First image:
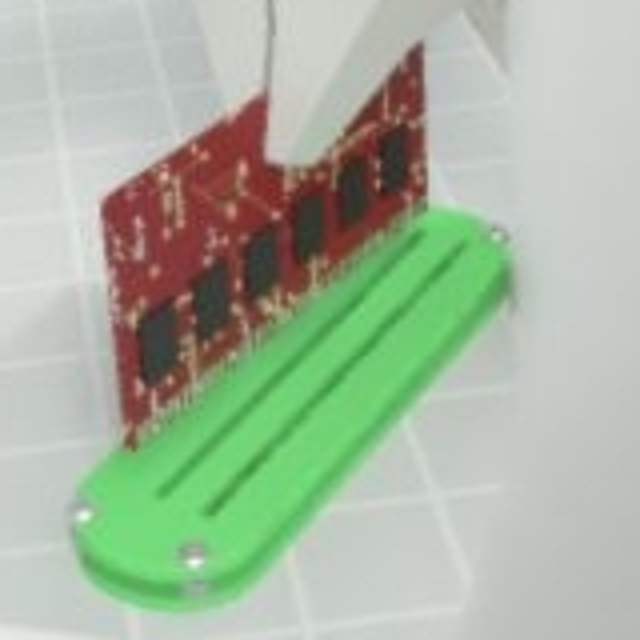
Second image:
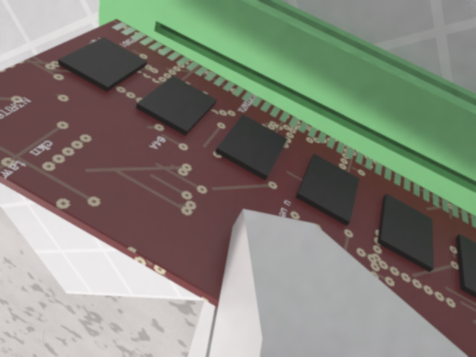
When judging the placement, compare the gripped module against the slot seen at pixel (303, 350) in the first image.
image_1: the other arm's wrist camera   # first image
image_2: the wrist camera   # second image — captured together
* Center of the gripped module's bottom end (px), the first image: [291, 318]
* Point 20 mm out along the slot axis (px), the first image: [299, 253]
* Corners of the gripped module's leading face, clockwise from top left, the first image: [133, 443], [415, 212], [422, 214], [141, 446]
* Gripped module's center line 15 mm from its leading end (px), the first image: [286, 242]
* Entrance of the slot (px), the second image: [343, 120]
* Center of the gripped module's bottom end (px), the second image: [317, 132]
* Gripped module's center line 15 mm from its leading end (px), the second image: [300, 174]
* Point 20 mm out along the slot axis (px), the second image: [321, 172]
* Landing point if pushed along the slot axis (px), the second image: [327, 112]
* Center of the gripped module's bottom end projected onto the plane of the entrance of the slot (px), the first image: [293, 361]
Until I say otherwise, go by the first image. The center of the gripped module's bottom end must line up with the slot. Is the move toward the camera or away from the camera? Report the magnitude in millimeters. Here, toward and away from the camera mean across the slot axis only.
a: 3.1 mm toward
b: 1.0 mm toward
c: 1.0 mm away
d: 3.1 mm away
d
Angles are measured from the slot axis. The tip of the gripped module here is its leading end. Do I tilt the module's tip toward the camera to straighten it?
No.
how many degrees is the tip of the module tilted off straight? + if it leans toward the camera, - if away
+2°
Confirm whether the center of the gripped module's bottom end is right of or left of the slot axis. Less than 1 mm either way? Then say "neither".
Left
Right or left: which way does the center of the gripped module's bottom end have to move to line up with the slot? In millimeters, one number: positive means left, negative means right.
-1.9
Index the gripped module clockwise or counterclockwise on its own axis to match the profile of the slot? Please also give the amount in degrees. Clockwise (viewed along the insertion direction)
Counterclockwise, 3°
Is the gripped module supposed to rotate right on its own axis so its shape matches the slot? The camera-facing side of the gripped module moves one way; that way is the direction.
Yes
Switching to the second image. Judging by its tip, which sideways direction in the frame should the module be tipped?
Right
